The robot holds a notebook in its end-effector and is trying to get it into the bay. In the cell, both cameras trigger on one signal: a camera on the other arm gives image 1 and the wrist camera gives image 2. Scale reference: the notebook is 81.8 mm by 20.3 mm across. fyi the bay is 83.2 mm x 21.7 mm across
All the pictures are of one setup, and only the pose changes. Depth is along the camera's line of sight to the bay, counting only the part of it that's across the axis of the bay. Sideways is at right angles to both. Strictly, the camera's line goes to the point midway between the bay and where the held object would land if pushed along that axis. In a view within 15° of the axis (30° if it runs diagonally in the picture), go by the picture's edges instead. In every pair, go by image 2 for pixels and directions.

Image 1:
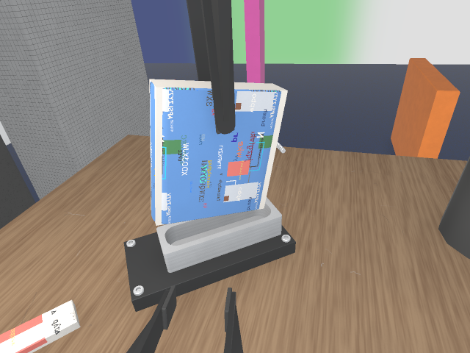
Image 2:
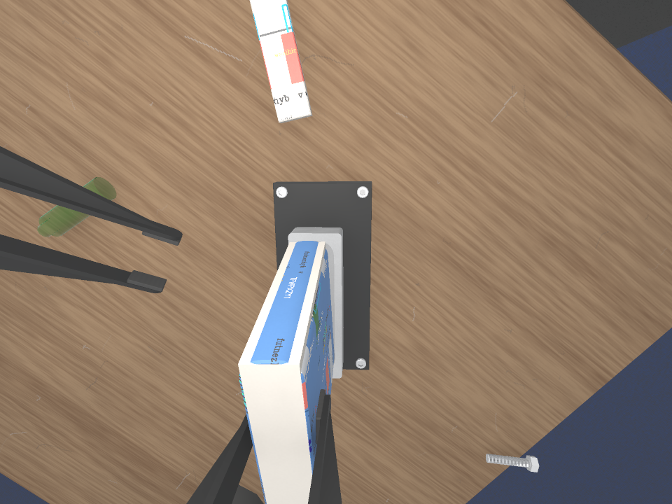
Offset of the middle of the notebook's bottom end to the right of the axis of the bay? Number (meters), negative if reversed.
-0.0019

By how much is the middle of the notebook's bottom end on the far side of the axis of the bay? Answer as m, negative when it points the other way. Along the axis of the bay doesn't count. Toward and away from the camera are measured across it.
-0.0066

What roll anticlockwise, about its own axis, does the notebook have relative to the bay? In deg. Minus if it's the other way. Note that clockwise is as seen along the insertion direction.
2

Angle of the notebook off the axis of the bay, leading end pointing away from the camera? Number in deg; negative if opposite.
-11

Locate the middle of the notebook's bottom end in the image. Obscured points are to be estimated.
(313, 308)

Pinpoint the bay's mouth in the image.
(316, 309)

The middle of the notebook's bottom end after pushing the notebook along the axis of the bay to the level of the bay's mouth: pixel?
(316, 298)

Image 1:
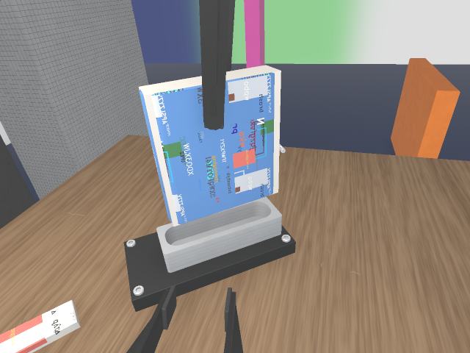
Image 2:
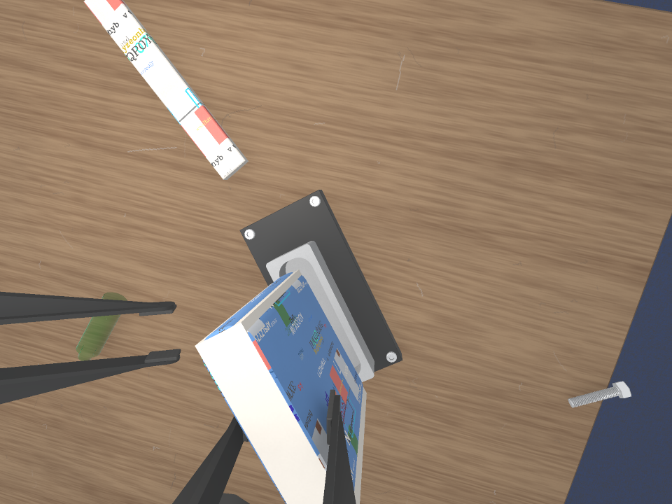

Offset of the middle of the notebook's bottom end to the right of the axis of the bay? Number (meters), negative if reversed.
0.0033

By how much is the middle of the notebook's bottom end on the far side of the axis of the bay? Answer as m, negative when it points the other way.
0.0030

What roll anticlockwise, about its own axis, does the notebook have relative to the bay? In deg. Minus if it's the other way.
2

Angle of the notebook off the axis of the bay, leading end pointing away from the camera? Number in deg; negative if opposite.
0

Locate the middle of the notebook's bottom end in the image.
(318, 338)

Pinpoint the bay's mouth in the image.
(320, 320)

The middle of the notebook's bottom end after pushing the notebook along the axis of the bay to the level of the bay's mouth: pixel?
(323, 327)
